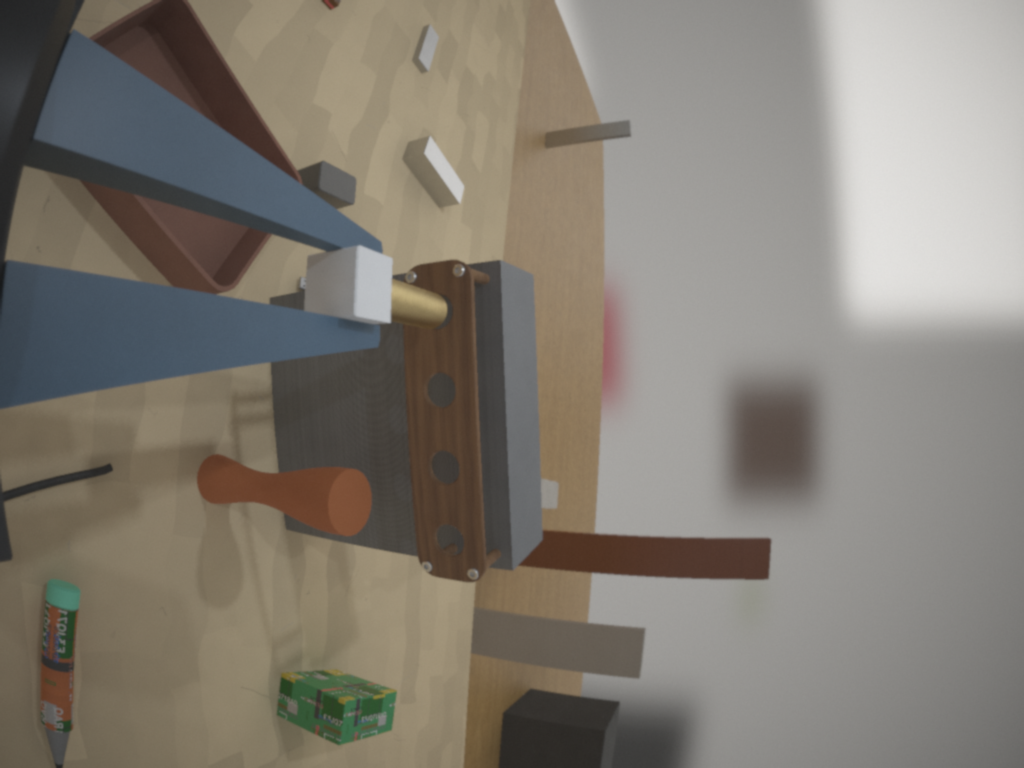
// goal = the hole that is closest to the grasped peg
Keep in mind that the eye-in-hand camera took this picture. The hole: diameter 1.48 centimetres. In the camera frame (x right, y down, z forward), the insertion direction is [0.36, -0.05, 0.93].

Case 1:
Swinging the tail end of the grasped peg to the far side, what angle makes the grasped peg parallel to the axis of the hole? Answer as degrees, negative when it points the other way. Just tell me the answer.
1
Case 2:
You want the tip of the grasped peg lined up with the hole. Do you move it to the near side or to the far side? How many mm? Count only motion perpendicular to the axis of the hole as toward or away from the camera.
far side, 4.6 mm
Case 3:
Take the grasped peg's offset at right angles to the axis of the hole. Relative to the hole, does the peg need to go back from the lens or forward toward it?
Back from the lens, 4.6 mm.
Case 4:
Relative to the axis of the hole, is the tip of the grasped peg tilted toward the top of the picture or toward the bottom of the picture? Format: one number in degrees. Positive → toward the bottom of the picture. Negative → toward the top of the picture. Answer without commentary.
3
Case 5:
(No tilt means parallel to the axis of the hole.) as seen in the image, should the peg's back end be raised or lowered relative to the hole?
it should be lowered.
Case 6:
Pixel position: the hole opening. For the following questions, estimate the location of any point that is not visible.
[436, 311]
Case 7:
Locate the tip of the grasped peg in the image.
[431, 311]
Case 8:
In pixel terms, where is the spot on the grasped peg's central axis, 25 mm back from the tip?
[396, 301]
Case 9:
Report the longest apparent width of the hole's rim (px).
35 px
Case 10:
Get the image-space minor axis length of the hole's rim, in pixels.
30 px
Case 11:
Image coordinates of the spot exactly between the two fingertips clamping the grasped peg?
[375, 295]
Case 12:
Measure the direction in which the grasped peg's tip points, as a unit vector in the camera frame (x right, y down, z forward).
[0.33, 0.00, 0.95]
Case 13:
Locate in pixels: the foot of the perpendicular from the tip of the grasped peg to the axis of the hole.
[421, 309]
